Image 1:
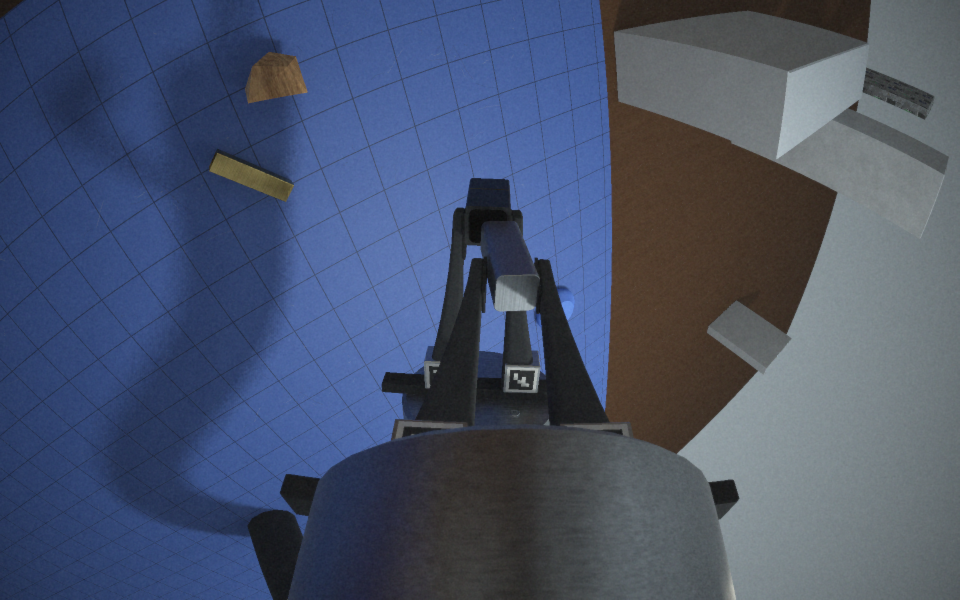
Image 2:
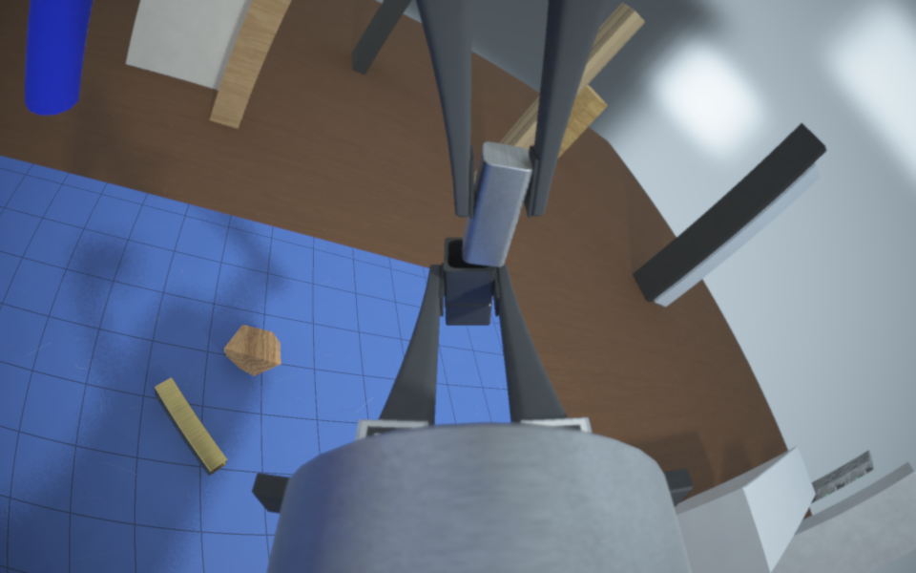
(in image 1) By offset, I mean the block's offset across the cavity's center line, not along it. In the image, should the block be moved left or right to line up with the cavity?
Left
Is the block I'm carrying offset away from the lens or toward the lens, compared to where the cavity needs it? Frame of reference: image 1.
It's offset away from the lens.
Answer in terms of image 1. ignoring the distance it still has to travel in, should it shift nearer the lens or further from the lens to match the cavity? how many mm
nearer the lens, 2.7 mm
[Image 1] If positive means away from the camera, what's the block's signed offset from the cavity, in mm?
+2.7 mm
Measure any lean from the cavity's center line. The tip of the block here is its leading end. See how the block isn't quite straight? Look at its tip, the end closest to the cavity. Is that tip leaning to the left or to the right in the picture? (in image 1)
Left
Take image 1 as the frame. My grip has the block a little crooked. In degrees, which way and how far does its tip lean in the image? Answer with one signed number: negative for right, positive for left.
9°
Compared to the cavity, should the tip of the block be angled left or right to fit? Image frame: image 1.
Right.
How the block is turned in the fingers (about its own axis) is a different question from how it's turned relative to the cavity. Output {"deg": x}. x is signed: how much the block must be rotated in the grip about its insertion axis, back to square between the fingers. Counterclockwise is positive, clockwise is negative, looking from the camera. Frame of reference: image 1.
{"deg": 3}
